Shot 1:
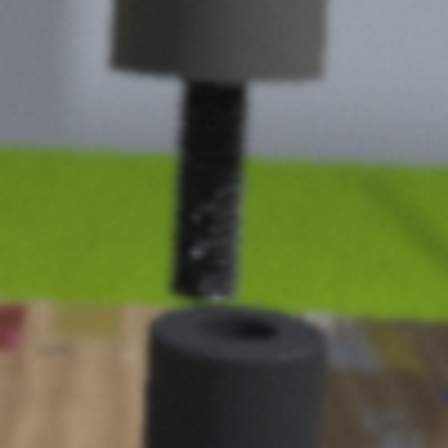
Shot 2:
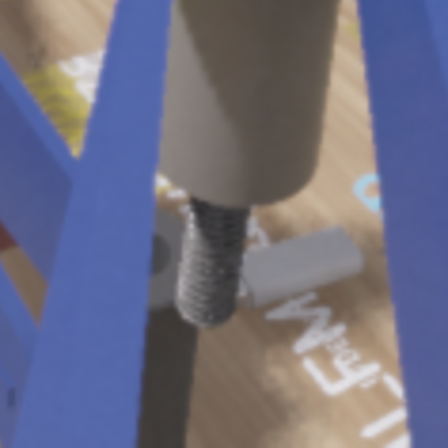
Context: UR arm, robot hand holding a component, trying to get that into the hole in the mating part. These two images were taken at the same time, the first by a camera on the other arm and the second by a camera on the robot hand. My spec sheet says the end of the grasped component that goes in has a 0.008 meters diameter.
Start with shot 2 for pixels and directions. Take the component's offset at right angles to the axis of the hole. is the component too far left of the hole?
no

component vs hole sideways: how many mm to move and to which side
9 mm, left

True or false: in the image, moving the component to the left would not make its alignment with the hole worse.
True

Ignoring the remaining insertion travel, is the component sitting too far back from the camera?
No.
